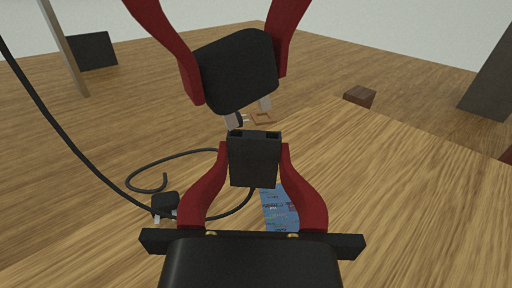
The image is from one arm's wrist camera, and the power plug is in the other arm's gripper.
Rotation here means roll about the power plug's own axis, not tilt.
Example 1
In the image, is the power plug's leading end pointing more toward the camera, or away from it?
away
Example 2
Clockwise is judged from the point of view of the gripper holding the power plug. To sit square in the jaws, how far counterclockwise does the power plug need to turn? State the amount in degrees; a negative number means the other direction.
1
